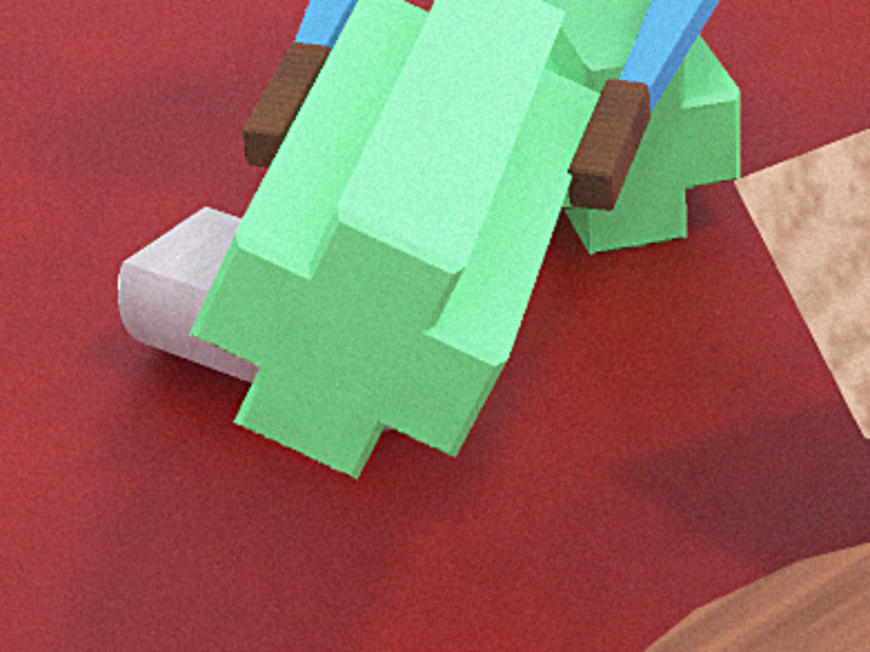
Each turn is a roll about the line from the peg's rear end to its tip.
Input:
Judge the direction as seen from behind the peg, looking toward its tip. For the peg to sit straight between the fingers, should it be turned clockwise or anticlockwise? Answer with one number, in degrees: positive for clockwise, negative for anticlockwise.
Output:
25
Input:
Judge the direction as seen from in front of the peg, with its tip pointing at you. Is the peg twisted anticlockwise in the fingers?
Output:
No
